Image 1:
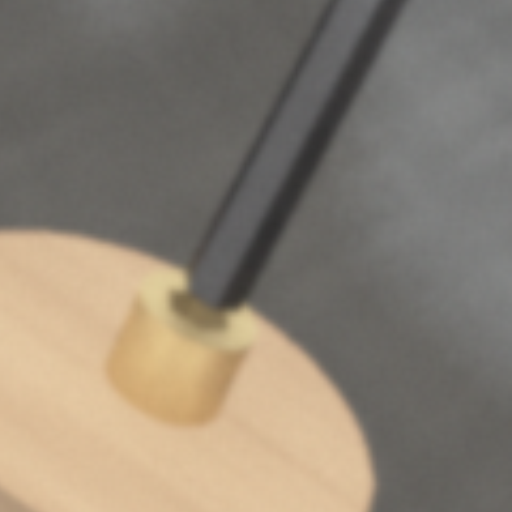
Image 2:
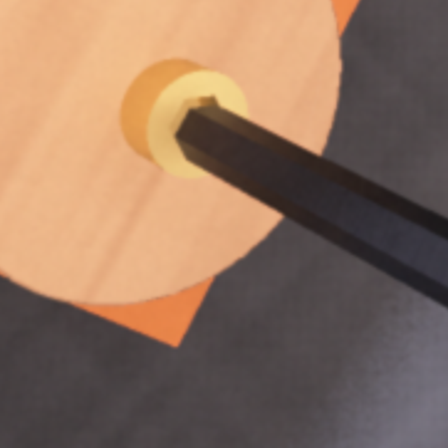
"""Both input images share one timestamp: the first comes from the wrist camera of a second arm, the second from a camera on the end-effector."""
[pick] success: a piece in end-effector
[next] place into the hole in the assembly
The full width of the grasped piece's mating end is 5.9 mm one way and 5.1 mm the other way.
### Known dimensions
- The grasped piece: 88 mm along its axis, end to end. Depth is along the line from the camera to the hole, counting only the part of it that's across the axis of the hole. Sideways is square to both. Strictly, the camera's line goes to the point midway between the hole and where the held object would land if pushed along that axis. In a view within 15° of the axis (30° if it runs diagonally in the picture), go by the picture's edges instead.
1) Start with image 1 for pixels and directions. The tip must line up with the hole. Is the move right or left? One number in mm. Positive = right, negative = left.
0
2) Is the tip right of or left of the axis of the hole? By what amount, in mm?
0 mm
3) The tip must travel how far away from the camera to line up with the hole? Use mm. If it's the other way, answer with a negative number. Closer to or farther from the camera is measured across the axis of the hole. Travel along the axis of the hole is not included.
1
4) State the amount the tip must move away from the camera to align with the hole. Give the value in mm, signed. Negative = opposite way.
1
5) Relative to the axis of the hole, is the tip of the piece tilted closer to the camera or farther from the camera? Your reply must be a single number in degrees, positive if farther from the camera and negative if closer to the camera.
-7
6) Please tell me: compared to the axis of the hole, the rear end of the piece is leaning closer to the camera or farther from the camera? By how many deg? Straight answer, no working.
7° farther
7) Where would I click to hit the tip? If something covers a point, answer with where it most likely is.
(210, 296)
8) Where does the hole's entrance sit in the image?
(199, 309)
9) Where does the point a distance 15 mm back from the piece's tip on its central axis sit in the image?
(291, 144)
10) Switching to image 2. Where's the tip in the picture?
(199, 131)
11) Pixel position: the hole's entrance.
(198, 124)
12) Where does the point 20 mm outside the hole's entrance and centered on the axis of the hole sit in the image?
(282, 166)
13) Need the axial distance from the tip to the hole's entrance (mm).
2
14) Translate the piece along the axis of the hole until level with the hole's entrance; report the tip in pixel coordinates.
(192, 127)
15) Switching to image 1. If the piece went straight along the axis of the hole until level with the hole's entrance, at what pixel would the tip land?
(201, 314)
